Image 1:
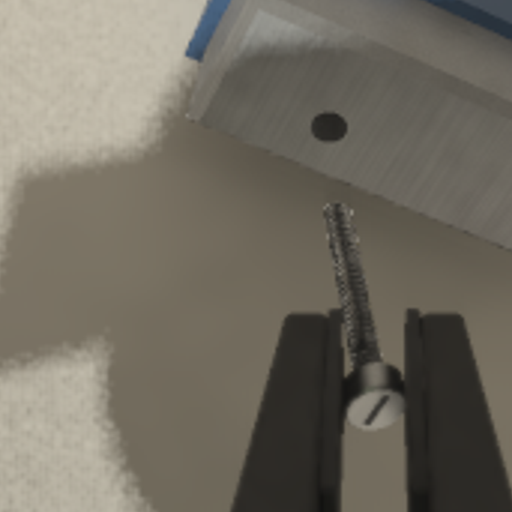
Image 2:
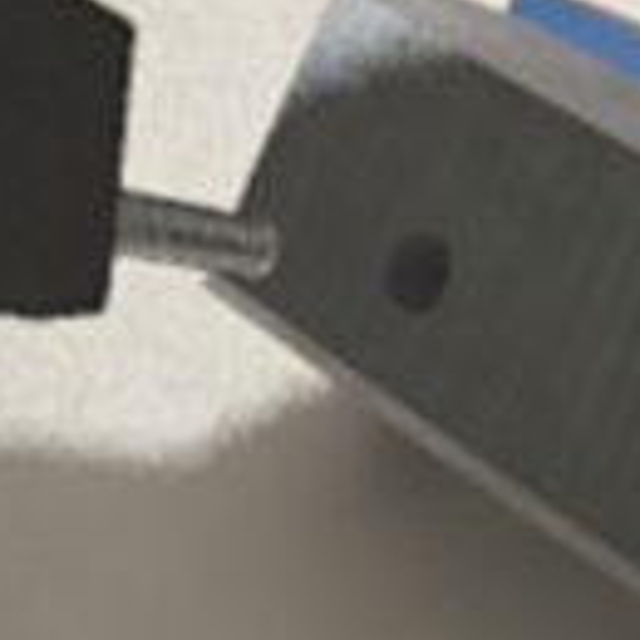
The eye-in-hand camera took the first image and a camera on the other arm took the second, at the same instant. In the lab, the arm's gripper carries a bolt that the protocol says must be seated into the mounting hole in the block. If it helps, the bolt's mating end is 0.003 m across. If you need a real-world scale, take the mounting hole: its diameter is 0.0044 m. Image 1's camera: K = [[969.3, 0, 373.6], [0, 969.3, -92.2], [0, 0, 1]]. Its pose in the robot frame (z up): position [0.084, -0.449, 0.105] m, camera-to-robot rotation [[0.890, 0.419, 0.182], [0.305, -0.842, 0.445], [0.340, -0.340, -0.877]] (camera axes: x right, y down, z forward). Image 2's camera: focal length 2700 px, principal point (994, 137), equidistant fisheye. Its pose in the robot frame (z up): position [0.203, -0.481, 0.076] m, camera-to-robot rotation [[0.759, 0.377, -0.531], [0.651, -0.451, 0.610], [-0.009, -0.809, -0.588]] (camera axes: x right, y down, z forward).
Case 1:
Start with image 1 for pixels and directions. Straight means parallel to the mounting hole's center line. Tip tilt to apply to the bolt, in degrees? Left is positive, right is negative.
-10°
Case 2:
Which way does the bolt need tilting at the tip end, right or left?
Right
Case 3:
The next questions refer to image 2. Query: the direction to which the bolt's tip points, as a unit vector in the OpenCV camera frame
[0.33, 0.15, 0.93]
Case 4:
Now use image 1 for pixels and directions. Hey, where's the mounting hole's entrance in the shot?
(329, 127)
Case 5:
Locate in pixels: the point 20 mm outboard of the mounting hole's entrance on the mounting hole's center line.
(320, 247)
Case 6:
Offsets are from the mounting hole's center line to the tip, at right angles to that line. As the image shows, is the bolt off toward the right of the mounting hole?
Yes
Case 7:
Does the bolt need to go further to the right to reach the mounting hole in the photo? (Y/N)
N
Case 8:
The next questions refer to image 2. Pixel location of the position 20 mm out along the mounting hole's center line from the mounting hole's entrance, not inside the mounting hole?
(129, 196)
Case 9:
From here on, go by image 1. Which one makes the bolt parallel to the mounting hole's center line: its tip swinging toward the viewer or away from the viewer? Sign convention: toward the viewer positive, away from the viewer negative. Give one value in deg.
-3
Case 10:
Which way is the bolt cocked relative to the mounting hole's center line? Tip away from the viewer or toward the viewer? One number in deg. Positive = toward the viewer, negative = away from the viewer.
3
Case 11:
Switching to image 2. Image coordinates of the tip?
(253, 247)
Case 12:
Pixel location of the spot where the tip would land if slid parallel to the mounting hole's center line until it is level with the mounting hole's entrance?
(436, 293)
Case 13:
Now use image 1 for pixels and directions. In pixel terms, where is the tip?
(337, 211)
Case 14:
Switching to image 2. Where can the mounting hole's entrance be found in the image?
(417, 271)
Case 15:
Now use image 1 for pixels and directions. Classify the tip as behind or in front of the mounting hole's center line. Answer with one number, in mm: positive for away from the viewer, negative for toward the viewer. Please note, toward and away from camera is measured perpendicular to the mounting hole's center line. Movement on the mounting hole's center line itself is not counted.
1
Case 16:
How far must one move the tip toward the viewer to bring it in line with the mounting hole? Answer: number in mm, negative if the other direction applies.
1
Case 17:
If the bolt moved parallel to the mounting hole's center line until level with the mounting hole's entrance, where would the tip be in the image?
(340, 135)
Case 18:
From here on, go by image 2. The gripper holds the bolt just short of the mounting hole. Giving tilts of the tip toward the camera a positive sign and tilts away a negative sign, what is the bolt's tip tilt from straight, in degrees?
-11°
